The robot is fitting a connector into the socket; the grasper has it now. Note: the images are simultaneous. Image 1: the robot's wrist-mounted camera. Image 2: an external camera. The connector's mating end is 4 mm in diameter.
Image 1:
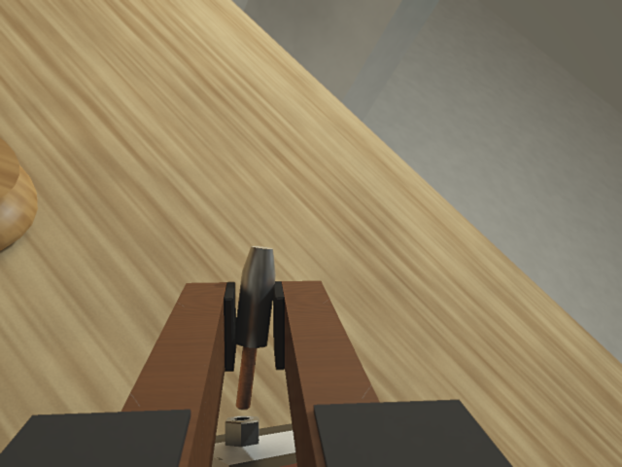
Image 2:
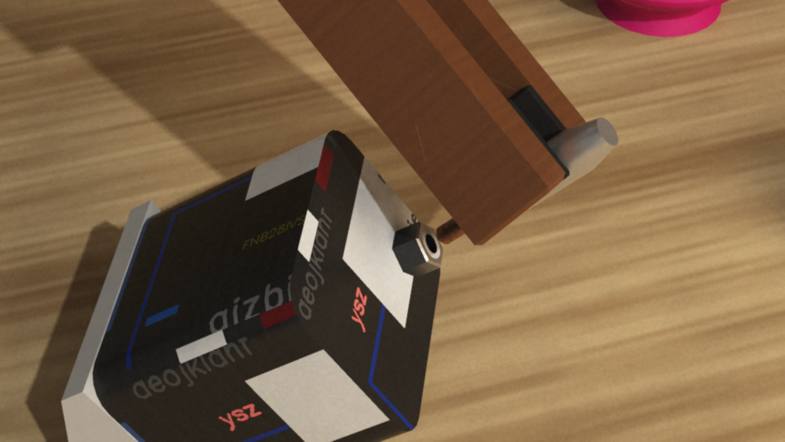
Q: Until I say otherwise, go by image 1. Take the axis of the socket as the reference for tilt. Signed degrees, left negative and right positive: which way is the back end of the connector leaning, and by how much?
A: +7°
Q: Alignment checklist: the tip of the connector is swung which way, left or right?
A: left
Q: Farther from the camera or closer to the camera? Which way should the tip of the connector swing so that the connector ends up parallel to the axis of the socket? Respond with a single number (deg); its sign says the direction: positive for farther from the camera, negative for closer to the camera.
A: -9
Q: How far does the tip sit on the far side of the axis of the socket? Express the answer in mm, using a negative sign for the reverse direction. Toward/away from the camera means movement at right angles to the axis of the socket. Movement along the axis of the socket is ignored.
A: -0.5
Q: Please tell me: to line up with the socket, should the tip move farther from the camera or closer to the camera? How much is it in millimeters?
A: farther, 0.5 mm
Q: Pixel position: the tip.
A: [242, 408]
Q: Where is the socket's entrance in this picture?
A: [242, 418]
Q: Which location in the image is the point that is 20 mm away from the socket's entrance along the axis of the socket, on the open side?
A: [241, 344]
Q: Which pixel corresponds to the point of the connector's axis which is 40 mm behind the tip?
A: [260, 263]
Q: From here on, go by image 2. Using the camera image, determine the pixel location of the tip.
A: [441, 236]
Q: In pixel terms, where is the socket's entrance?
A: [431, 243]
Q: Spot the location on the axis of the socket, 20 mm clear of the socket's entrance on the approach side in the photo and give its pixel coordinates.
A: [514, 208]
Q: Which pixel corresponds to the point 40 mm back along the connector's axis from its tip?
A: [589, 142]
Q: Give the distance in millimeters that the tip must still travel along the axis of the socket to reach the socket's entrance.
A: 2.8 mm
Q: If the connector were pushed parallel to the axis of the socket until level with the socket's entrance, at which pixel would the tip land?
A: [429, 241]
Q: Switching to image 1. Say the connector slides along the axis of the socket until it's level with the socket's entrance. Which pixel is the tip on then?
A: [242, 419]
